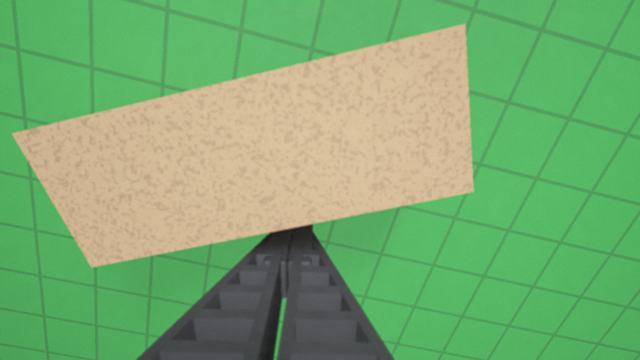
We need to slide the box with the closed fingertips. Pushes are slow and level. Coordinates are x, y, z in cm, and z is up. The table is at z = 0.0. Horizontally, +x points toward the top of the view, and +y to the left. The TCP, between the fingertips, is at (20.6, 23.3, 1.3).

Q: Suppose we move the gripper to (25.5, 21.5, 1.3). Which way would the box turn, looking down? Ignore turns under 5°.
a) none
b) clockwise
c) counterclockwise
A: c

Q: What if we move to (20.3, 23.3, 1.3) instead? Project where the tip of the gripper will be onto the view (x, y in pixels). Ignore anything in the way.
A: (294, 243)
